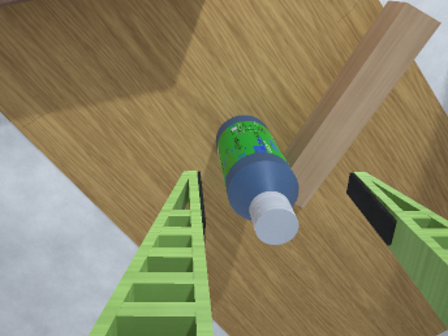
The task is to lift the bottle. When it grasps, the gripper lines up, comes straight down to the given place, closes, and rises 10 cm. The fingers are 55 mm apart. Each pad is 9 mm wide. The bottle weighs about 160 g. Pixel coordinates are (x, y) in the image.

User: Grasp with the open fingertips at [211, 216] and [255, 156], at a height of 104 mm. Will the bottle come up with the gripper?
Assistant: No.
